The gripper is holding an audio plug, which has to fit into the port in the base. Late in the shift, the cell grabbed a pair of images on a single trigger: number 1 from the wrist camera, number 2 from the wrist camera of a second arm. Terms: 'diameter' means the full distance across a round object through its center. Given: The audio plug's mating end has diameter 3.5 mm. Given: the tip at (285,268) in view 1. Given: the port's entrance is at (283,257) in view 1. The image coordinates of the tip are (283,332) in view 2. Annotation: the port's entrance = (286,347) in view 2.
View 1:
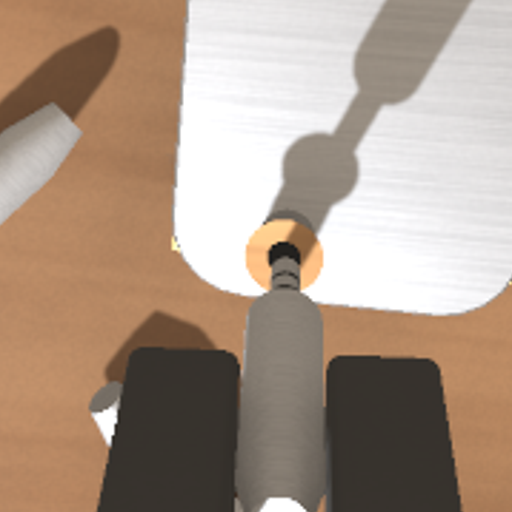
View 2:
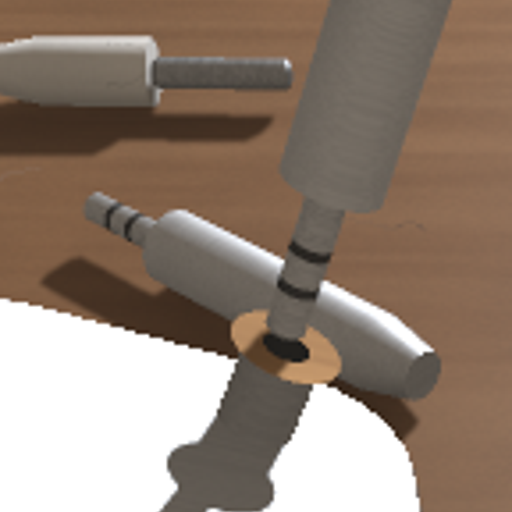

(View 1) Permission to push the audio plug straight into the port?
No. Tilt the audio plug's rear end 2.7° left and 5.4° closer to the camera, pivoting on its tip. Shift the audio plug 1.2 mm closer to the camera. Then push it straight in.
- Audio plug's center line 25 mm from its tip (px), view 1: (283,370)
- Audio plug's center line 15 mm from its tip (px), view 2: (335,174)
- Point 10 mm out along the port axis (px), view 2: (326,251)
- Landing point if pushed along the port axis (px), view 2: (281,338)
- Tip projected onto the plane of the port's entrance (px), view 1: (285,267)

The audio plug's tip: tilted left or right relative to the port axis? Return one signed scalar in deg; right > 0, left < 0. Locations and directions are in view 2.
+3.9
